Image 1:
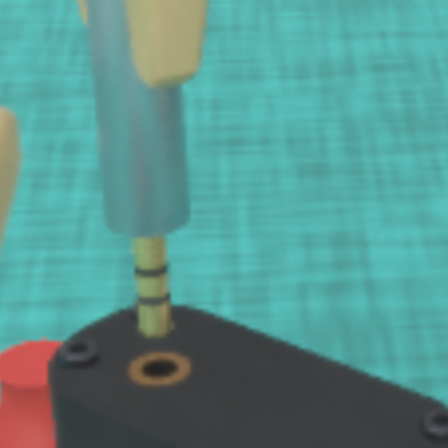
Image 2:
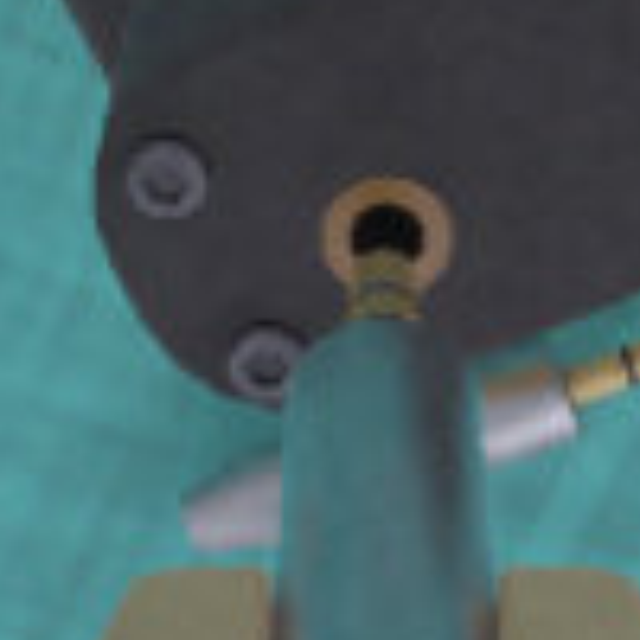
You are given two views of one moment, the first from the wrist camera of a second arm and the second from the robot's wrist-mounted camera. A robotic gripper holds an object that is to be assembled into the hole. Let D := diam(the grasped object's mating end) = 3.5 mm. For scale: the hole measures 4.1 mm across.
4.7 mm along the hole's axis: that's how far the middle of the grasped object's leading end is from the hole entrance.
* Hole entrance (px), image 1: (159,369)
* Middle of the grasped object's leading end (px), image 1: (155,331)
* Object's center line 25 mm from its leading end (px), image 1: (140,122)
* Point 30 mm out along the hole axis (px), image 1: (140,120)
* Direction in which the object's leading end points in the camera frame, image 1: [0.01, 0.89, 0.45]
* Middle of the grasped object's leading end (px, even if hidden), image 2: (384,277)
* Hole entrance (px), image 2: (387,238)
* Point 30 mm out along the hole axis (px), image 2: (387,531)
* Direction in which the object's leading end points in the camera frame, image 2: [0.00, -0.56, 0.83]
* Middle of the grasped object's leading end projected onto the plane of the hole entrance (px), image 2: (384,239)
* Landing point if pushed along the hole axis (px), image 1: (158,368)
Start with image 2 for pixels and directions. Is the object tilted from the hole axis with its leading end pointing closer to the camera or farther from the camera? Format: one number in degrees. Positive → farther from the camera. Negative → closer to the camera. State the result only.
0
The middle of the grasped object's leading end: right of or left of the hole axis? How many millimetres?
0 mm
